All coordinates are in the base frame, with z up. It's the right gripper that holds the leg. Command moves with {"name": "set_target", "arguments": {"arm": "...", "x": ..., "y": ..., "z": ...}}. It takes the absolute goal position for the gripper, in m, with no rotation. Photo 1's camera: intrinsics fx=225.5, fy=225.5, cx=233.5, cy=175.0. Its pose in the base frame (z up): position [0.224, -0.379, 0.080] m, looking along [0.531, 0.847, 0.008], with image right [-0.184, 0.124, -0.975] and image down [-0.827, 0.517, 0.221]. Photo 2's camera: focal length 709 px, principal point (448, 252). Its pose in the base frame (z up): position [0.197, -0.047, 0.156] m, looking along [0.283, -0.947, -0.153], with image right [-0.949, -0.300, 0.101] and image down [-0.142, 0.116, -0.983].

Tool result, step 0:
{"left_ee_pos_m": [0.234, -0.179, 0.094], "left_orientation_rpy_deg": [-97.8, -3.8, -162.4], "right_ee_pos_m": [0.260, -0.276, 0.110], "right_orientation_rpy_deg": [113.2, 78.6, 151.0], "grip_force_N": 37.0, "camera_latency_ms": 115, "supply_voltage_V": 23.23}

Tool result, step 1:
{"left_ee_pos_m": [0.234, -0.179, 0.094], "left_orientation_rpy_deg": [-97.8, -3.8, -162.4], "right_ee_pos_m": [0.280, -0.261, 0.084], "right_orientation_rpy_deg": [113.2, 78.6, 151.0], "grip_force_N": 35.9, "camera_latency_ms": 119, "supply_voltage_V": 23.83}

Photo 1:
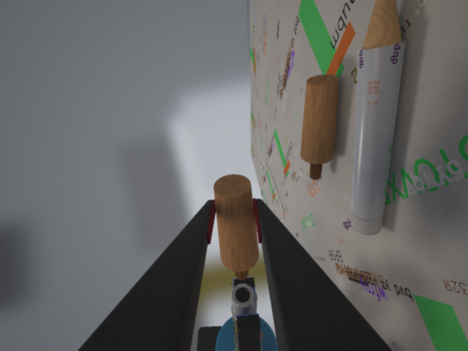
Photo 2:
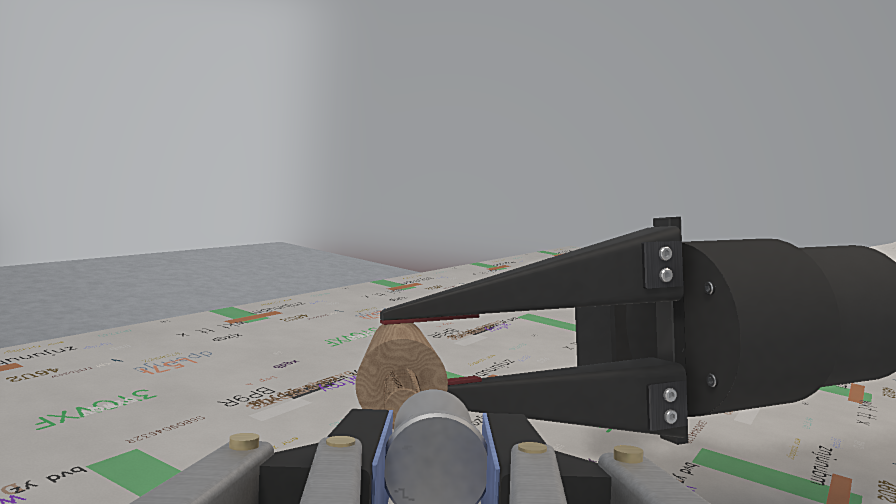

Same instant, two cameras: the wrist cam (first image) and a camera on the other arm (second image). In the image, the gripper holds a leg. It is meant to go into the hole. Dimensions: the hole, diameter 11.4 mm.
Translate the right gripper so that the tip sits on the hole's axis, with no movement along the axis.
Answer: {"name": "set_target", "arguments": {"arm": "right", "x": 0.274, "y": -0.263, "z": 0.085}}
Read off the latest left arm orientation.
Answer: [-97.8, -3.8, -162.4]
